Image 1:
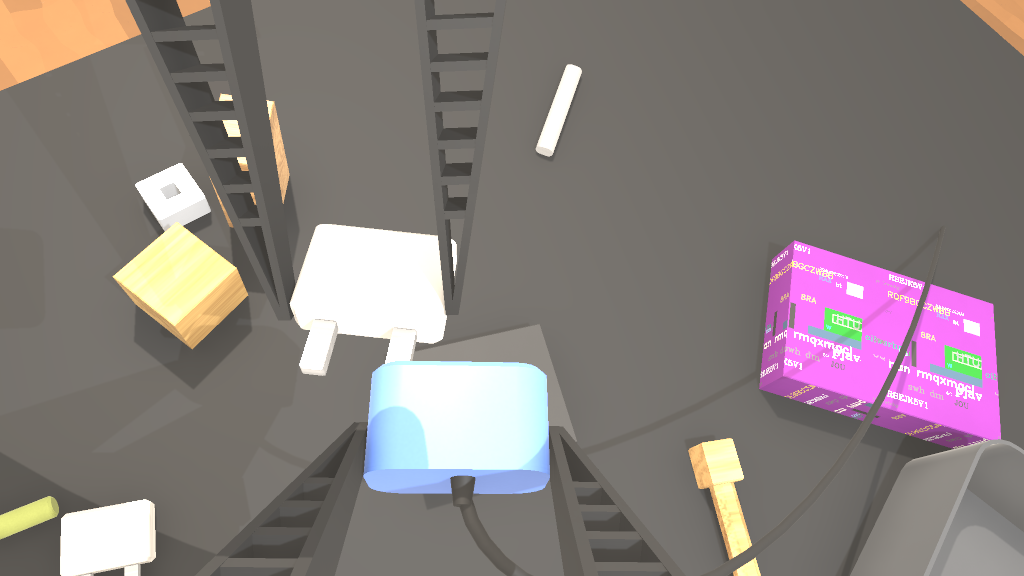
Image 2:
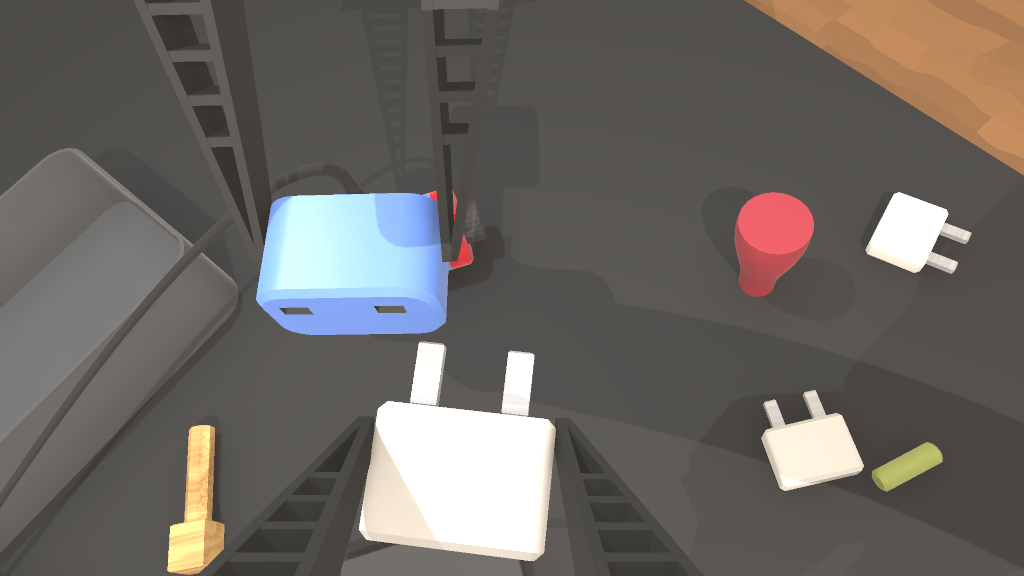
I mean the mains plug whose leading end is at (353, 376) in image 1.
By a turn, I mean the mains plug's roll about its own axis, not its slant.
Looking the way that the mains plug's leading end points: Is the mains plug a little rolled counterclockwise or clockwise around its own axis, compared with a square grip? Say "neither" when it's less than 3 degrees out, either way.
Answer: Counterclockwise
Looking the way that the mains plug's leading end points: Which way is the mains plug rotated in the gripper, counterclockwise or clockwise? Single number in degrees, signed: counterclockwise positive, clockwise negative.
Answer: 5
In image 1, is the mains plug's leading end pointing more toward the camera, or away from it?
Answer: Toward
